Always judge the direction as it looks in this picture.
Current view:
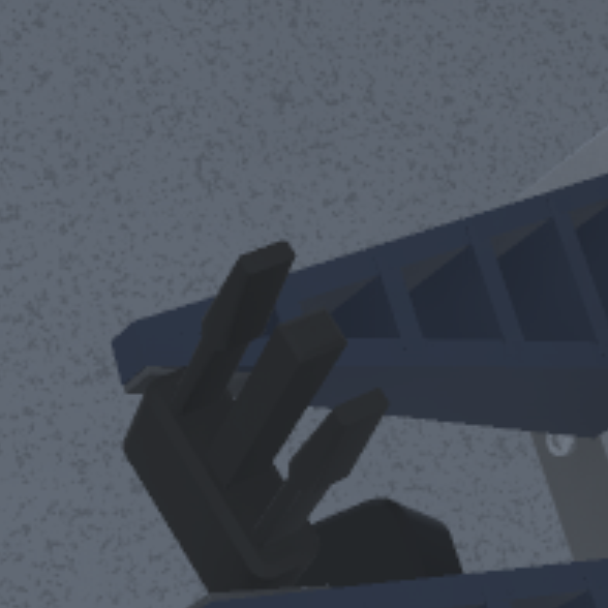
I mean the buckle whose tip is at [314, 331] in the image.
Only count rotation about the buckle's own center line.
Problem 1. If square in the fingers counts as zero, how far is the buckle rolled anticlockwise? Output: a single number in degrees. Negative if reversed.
16
